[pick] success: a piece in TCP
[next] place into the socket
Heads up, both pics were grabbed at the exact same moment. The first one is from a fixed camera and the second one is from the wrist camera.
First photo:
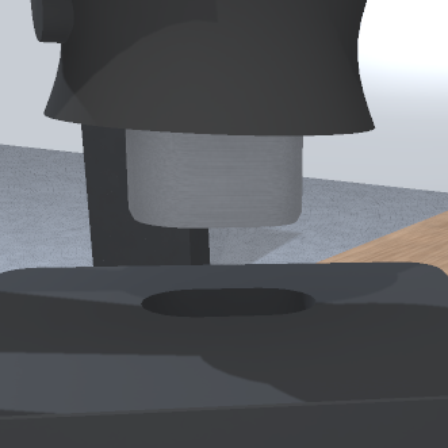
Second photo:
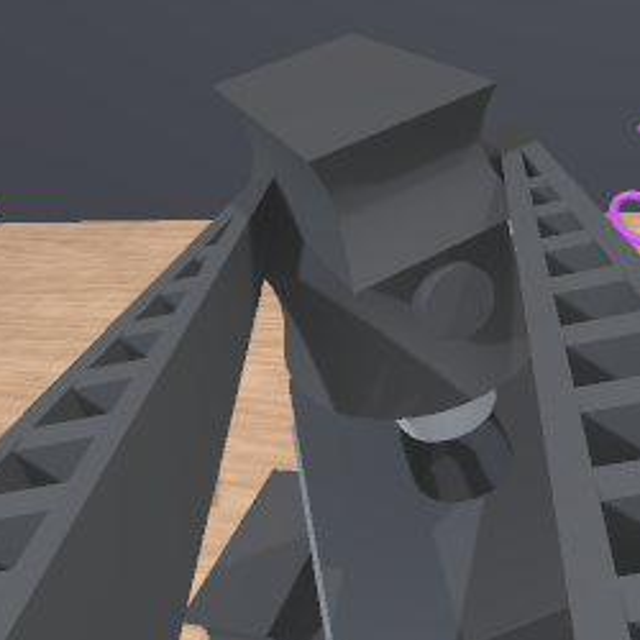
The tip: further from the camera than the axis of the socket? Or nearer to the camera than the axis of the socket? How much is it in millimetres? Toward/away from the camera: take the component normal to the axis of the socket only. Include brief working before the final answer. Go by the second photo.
The second photo: tip at [433, 392], socket at [454, 442]
The first photo: tip at [217, 218], socket at [229, 301]
Let g be the gap along the axis, d the offset away from the second photo's camera, and s the offset to the right in the second photo
s ≈ -1.1 mm
In the second photo it looks 10.2 mm out along the axis: 0.74 g + 0.67 d = 10.2
In the first photo it looks -1.8 mm across the axis (right is positive): 1.0 d - 0.01 s = -1.8
Solving: g = 15.4 mm, d = -1.8 mm
So: 1.8 mm nearer

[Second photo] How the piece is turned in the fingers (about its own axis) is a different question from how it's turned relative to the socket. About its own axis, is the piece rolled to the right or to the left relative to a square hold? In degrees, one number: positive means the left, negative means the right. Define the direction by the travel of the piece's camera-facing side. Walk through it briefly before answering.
Across its tip, its midline runs from [392, 414] to [474, 370]
Square in the fingers, that would run from [388, 401] to [480, 382]
So it's rolled about 27° to the right
So: -27

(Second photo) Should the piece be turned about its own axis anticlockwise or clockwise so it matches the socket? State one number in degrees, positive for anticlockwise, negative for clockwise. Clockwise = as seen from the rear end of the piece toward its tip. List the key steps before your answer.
Across its tip, its midline runs from [392, 414] to [474, 370]
Matched to the socket, that would run from [388, 409] to [477, 375]
So it's rolled about 12° anticlockwise
So: -12

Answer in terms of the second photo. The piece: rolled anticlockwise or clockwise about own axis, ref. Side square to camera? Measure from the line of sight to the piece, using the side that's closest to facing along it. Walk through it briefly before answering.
Across its tip, its midline runs from [392, 414] to [474, 370]
Square to the camera, that would run from [388, 407] to [478, 376]
So it's rolled about 16° anticlockwise
So: Anticlockwise

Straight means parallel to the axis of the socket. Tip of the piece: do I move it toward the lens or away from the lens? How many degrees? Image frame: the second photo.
Away from the lens, 2°

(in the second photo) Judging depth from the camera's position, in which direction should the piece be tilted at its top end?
Toward the camera's position
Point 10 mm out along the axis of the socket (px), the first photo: [227, 248]
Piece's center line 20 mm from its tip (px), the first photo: [215, 103]
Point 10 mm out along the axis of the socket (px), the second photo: [443, 405]
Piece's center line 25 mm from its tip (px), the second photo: [399, 286]
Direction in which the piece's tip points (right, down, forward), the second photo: [0.25, 0.88, 0.40]
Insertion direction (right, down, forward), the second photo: [0.23, 0.88, 0.42]
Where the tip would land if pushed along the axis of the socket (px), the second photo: [451, 450]
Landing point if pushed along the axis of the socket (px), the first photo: [220, 300]
